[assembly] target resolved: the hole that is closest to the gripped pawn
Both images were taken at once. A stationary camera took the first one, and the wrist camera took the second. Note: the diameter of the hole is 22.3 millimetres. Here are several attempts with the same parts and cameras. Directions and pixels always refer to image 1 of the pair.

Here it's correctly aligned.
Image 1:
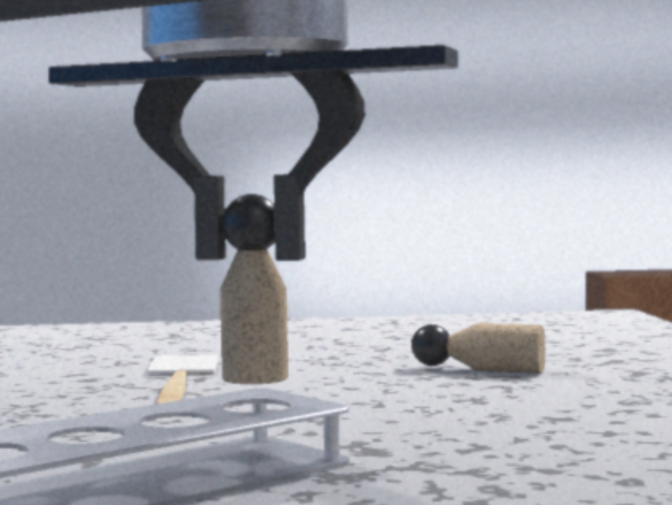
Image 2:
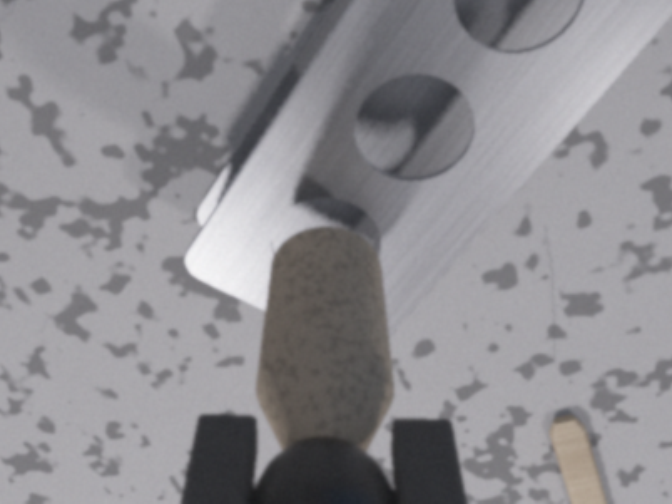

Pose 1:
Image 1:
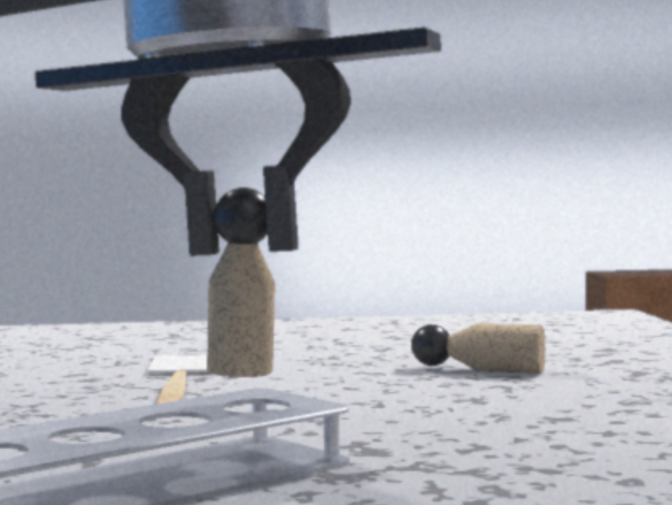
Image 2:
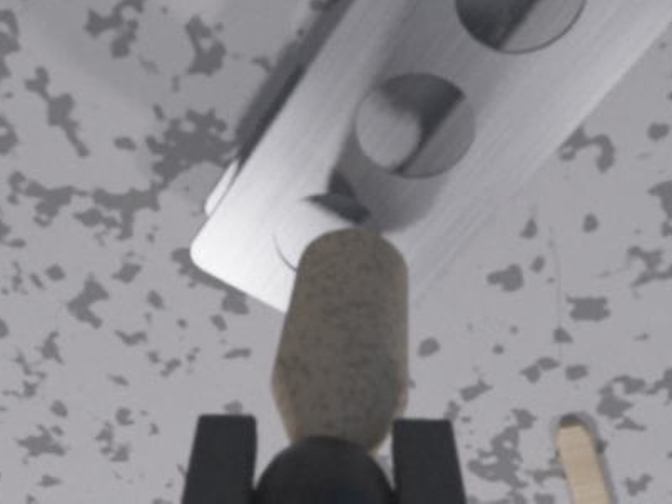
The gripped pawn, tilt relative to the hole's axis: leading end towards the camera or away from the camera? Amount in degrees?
1° away

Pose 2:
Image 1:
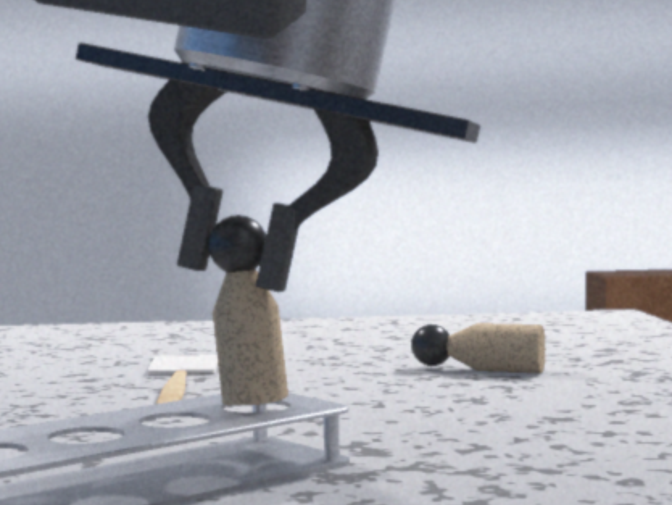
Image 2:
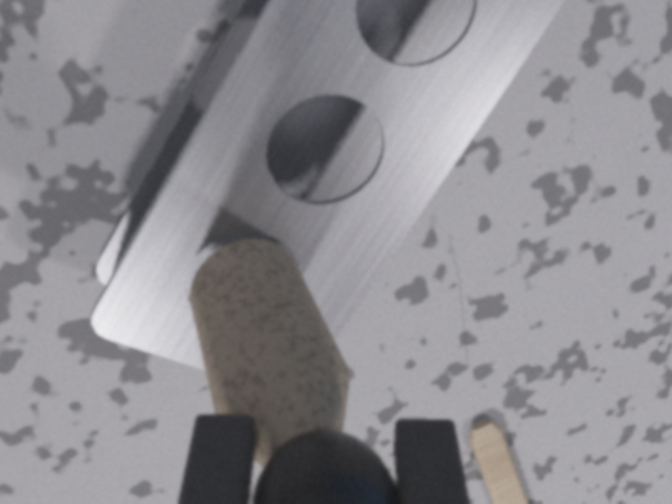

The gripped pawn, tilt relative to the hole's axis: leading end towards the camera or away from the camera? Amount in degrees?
2° towards

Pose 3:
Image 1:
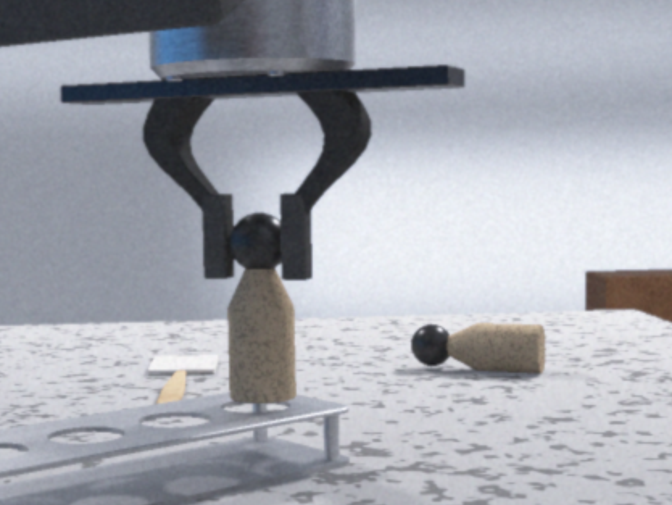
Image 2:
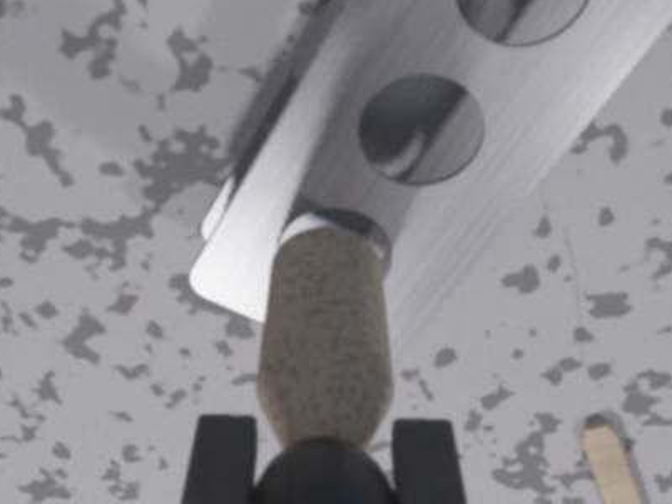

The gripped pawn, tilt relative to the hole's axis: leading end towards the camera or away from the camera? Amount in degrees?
0°

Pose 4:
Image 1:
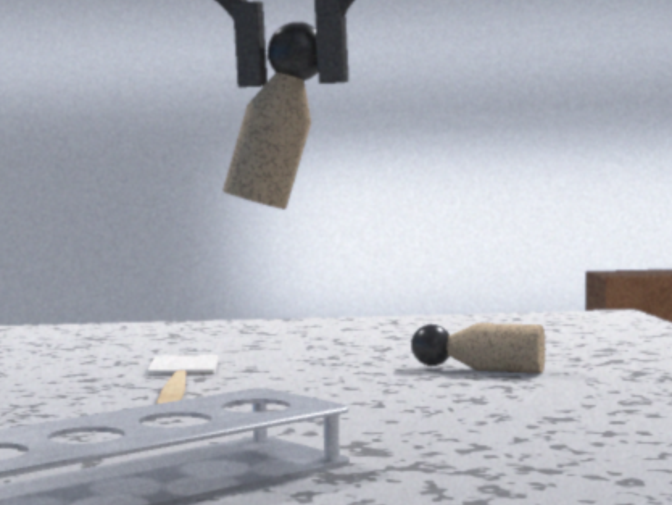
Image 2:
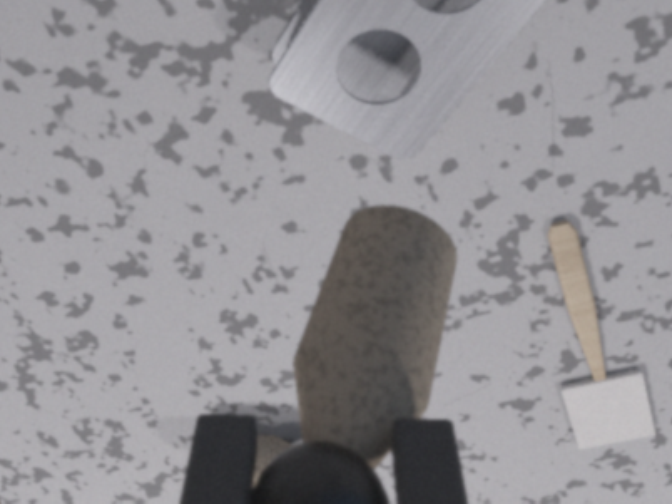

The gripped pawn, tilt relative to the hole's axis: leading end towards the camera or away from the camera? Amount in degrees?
1° away

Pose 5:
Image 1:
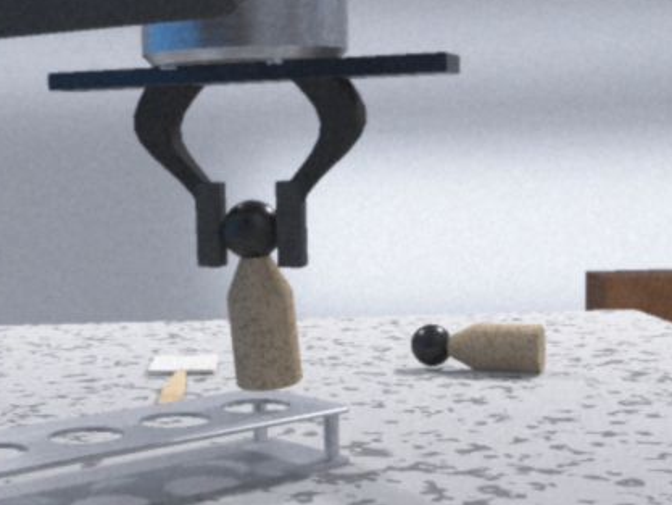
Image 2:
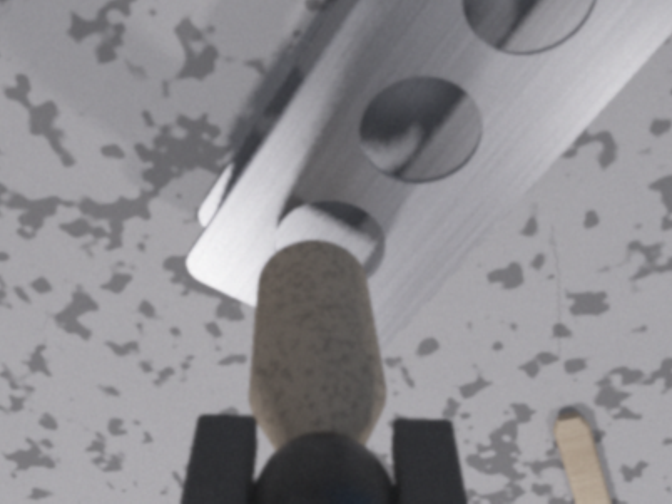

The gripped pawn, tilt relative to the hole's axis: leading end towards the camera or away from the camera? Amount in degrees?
5° away
